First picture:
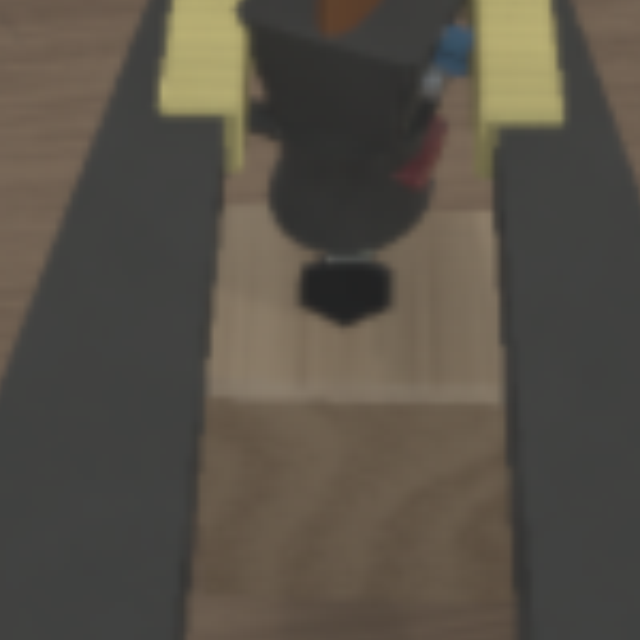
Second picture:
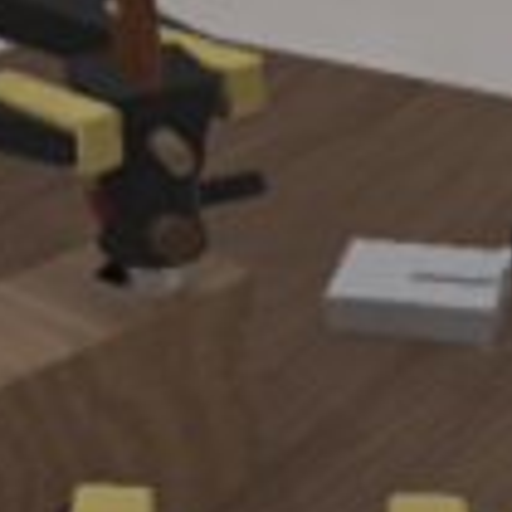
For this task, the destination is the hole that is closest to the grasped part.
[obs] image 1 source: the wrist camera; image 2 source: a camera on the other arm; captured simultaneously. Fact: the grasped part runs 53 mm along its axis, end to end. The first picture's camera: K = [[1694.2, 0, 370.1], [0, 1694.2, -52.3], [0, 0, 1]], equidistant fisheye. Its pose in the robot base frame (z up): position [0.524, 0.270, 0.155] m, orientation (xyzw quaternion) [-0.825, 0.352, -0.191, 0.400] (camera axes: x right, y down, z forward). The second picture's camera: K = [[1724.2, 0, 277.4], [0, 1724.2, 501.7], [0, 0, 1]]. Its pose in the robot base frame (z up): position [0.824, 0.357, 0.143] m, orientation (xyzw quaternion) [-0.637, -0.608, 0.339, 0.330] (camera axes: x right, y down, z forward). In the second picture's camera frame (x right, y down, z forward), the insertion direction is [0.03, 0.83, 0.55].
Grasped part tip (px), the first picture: [348, 234]
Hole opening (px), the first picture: [345, 287]
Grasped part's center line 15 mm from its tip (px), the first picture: [354, 120]
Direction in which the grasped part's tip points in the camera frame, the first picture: [-0.04, 0.79, 0.61]
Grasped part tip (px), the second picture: [156, 284]
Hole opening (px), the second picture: [127, 271]
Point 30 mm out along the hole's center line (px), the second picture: [109, 65]
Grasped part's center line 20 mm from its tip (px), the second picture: [145, 149]
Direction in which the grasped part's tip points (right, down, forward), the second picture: [0.03, 0.83, 0.56]
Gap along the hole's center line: 0.2 mm
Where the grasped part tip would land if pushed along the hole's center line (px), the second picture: [156, 285]
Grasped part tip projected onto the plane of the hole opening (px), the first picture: [348, 235]
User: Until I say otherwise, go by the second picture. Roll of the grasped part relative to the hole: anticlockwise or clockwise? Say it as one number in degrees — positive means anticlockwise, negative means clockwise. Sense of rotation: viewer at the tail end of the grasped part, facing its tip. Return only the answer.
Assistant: -21
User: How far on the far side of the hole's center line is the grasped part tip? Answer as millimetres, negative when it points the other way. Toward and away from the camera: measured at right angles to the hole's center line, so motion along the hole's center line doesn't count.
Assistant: -5.2
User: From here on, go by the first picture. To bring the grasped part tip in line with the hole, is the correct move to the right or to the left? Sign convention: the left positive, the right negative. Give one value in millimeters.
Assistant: 0.1
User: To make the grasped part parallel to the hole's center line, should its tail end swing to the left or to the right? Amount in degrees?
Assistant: 0°
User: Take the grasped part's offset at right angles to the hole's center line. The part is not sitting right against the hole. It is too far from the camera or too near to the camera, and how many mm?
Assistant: Too far from the camera, by 6.6 mm.
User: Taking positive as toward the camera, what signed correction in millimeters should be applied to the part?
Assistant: +6.6 mm
